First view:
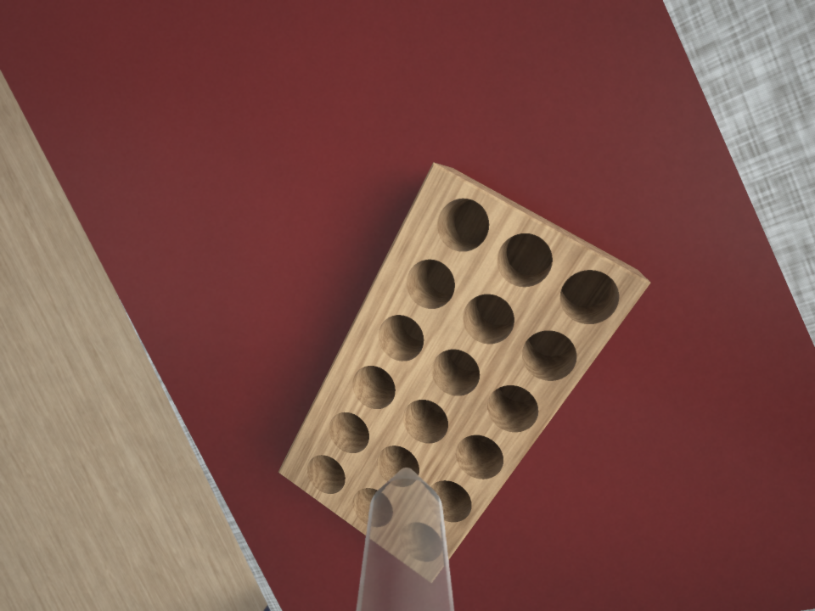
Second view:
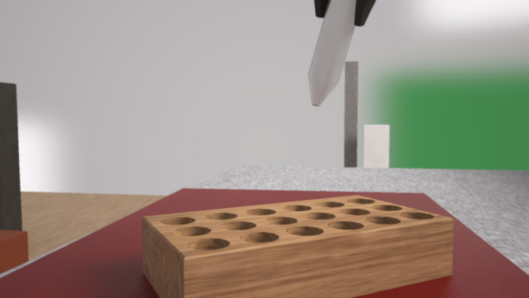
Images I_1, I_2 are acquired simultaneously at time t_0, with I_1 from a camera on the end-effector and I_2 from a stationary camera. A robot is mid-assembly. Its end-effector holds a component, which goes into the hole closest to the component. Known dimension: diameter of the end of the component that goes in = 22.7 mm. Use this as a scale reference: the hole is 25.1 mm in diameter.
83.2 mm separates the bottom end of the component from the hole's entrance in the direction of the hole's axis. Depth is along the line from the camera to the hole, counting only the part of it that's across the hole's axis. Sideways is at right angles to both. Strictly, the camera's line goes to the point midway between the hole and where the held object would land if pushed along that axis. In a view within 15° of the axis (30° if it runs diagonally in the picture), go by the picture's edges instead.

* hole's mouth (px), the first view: (455, 372)
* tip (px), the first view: (406, 474)
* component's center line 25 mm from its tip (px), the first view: (406, 521)
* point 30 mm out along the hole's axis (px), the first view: (441, 395)
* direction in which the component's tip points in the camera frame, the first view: [0.00, -0.21, 0.98]
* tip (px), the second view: (315, 105)
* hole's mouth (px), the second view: (318, 215)
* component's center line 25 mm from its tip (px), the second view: (325, 71)
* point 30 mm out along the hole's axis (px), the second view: (319, 176)
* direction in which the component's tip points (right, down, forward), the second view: [-0.25, 0.94, 0.24]
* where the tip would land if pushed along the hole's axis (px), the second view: (314, 218)
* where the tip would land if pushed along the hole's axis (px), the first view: (456, 388)
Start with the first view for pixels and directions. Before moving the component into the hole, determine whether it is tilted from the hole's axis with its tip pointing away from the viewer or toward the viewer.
away
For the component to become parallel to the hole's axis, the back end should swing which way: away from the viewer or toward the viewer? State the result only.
away
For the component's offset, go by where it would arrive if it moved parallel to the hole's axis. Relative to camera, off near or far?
Far
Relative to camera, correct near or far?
Near
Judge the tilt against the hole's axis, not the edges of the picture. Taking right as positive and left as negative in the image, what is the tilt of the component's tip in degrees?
-16°
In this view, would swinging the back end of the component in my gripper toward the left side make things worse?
No
